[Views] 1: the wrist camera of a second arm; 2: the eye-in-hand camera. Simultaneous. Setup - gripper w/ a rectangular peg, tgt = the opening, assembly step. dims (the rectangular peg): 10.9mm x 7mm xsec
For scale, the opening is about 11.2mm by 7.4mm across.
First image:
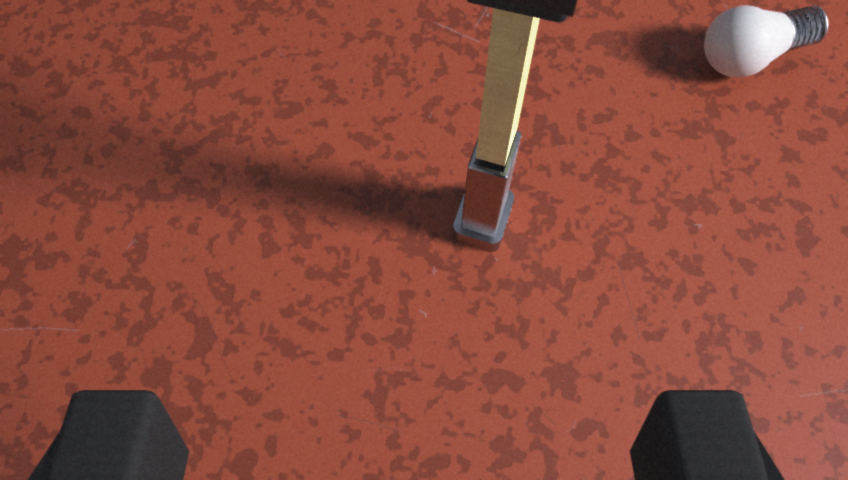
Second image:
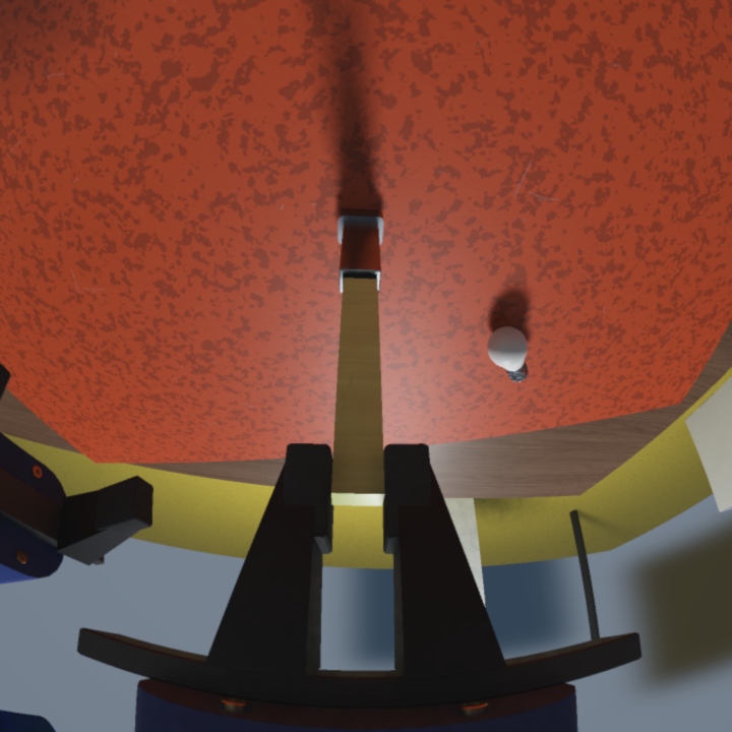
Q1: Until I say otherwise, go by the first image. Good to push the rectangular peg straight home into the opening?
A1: Yes. It's lined up and straight, so push it straight in.

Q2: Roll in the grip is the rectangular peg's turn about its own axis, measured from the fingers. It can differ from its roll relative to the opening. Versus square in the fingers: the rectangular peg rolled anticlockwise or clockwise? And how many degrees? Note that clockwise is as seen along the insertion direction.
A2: Clockwise, 3°
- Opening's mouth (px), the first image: (495, 148)
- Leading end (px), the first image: (496, 142)
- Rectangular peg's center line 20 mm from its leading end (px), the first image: (504, 92)
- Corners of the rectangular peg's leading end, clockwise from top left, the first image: (488, 120), (517, 128), (504, 166), (475, 157)
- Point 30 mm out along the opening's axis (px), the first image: (508, 71)
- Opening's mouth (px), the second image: (359, 282)
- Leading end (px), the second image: (360, 287)
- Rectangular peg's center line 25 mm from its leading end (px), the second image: (359, 342)
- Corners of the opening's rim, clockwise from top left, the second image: (342, 272), (377, 274), (375, 291), (342, 290)
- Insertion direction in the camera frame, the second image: [0.00, -0.76, 0.64]
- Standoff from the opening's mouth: 2.5 mm
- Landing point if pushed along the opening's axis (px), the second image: (360, 282)
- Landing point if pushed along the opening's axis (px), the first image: (495, 148)

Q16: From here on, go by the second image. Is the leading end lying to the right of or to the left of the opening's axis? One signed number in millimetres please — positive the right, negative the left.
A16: 0.2
